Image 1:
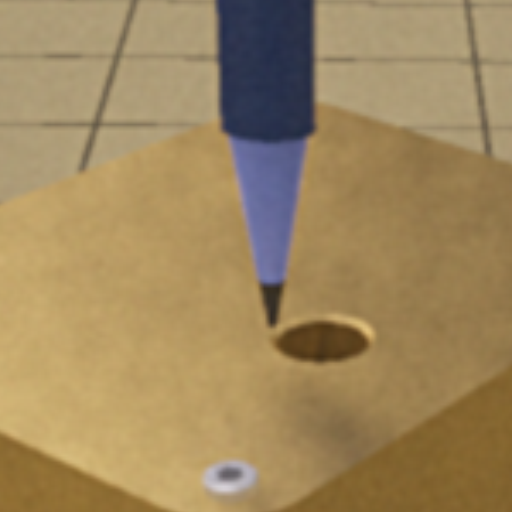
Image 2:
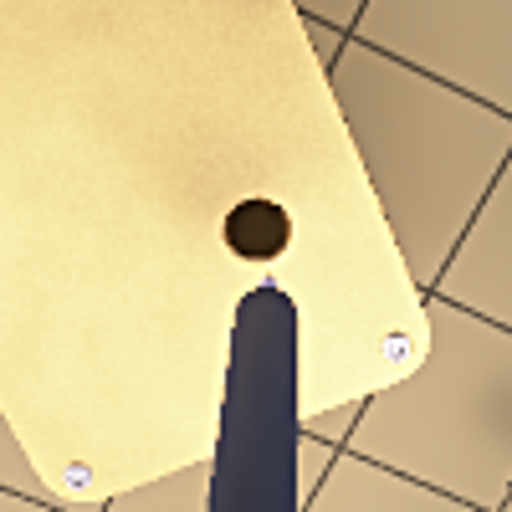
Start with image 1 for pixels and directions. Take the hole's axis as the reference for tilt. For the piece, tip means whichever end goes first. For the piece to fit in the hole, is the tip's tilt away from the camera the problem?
No
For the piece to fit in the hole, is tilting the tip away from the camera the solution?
Yes
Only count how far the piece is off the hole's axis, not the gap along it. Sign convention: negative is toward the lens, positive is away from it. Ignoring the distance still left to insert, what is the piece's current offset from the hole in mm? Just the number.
-3.5
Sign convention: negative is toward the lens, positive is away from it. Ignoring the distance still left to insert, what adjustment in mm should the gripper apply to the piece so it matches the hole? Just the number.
3.5
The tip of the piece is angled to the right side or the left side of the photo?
It is angled to the left side.
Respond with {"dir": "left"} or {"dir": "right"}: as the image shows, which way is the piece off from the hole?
{"dir": "left"}
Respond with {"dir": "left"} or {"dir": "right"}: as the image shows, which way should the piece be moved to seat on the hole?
{"dir": "right"}
